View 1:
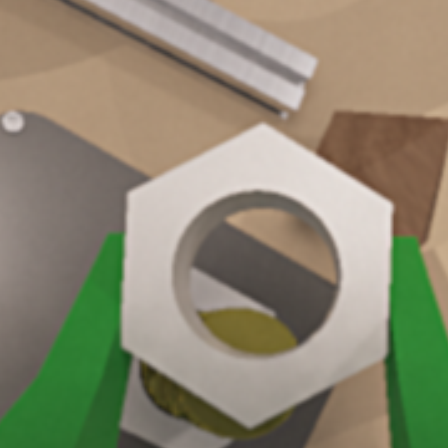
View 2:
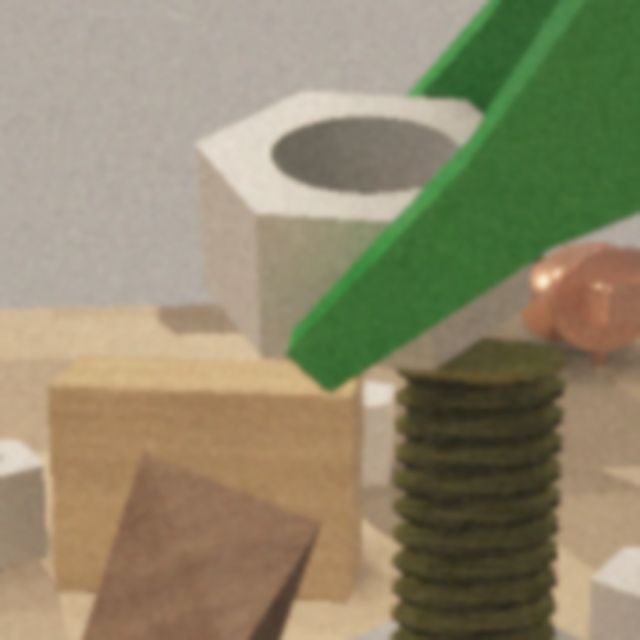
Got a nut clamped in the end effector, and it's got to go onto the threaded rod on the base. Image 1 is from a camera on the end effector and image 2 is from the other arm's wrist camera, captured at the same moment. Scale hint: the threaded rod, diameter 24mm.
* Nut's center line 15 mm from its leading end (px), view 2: (366, 192)
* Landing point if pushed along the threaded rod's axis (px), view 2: (365, 345)
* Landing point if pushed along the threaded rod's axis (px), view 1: (252, 283)
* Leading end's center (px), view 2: (366, 296)
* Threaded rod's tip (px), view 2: (481, 351)
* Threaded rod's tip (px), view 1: (243, 373)
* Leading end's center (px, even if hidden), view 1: (263, 281)
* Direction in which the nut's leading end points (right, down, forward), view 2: [-0.02, 0.80, 0.60]
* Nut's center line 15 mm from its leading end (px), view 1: (258, 276)
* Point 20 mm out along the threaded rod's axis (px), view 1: (275, 379)
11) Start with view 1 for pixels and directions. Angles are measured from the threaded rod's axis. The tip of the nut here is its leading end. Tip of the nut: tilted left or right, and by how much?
Right by 18°
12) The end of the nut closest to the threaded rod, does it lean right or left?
It leans right.
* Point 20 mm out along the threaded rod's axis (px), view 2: (486, 201)
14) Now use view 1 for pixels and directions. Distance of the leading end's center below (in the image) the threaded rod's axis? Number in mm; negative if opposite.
-15.8
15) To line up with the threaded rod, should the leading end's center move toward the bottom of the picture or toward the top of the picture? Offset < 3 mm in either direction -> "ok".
Down
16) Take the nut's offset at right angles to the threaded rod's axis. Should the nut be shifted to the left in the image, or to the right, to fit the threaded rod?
It should be shifted to the left.
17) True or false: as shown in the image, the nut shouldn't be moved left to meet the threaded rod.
False
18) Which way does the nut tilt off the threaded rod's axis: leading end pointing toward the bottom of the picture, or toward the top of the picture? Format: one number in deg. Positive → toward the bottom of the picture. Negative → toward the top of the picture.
-1
